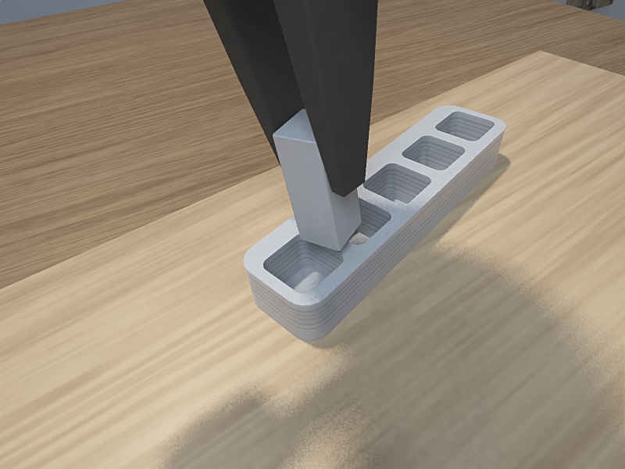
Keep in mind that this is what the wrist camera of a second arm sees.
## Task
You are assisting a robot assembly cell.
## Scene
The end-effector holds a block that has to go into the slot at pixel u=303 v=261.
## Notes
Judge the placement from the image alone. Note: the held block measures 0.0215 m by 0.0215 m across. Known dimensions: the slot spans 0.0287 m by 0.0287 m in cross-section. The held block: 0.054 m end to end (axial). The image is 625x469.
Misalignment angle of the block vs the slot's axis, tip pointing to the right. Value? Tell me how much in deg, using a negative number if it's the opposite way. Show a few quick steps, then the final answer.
Tip at [331, 230]
50 mm back along its center line: [311, 134]
If it were straight, that would be at [325, 135]
The difference has a component of 13.5 px to the left
At about 2.62 px/mm, that's 13.5 / 2.62 = 5.2 mm
Its rear end leans asin(5.2 / 50) = 6° that way, so its tip points to the right
Answer: +6

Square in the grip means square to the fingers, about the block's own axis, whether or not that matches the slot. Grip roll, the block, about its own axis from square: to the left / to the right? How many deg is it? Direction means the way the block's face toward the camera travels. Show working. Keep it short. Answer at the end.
Across its tip, its midline runs from [312, 225] to [350, 236]
Square in the fingers, that would run from [316, 222] to [347, 239]
So it's rolled about 14° to the right
Answer: Right, 14°

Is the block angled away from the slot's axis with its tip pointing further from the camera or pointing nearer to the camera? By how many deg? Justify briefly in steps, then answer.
Tip at [331, 230]
50 mm back along its center line: [311, 134]
If it were straight, that would be at [325, 135]
The difference has a component of 2.6 px further from the camera
At about 1.37 px/mm, that's 2.6 / 1.37 = 1.9 mm
Its rear end leans asin(1.9 / 50) = 2° that way, so its tip points nearer to the camera
Answer: Nearer, 2°

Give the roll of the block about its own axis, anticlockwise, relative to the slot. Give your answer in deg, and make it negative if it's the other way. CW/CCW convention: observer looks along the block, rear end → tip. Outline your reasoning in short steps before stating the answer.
Across its tip, its midline runs from [312, 225] to [350, 236]
Matched to the slot, that would run from [315, 222] to [348, 238]
So it's rolled about 10° anticlockwise
Answer: +10

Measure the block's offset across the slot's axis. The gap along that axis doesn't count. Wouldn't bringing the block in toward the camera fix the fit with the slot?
Yes

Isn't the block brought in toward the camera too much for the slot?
No

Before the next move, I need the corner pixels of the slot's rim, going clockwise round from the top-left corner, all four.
[258, 265], [302, 230], [348, 257], [304, 297]

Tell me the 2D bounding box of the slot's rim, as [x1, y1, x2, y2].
[258, 230, 348, 297]

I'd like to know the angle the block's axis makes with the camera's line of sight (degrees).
49°

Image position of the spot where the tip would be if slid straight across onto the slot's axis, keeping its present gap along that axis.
[302, 252]

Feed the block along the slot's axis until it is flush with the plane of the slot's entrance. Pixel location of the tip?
[331, 239]
